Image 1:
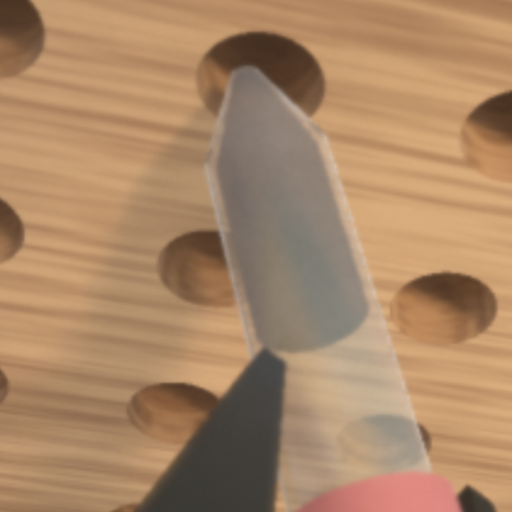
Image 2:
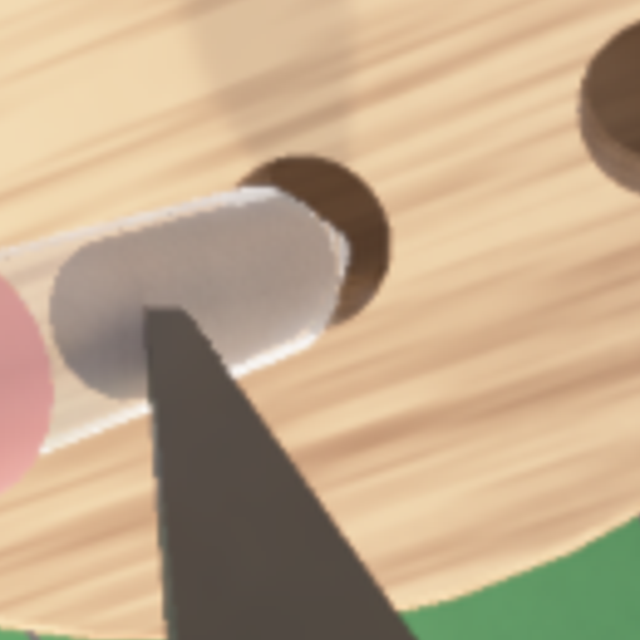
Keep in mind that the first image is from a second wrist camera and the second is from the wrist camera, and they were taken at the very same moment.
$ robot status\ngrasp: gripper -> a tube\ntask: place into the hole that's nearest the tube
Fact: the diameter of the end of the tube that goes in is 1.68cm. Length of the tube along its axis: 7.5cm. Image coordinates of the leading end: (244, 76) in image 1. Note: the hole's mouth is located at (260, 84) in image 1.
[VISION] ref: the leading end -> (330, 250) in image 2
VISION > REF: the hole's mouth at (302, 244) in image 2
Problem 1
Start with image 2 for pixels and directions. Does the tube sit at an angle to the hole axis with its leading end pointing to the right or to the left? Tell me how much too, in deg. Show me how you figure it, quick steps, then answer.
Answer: Leading end at (330, 250)
50 mm back along its center line: (64, 337)
If it were straight, that would be at (244, 349)
The difference has a component of 187.2 px to the left
At about 11.89 px/mm, that's 187.2 / 11.89 = 15.7 mm
Its tail end leans asin(15.7 / 50) = 18° that way, so its leading end points to the right
Answer: 18 degrees right

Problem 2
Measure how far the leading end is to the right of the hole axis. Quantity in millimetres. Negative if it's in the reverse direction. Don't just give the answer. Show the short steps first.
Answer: Leading end at (330, 250), hole at (302, 244)
Gap along the axis ≈ 0.8 mm
Pushed straight in, it lands at (331, 249)
Its miss has a component of 28.5 px to the right
Scale that way ≈ 9.66 px/mm
Offset = 28.5 / 9.66 = 3.0 mm
Answer: +3.0
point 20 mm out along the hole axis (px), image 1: (251, 178)
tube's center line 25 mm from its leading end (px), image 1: (283, 215)
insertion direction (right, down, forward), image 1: [-0.03, -0.68, 0.73]
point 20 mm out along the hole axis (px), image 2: (271, 277)
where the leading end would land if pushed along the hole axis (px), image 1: (245, 72)

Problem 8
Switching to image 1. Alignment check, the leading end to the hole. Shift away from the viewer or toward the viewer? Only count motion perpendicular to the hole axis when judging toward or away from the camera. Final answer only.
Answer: away
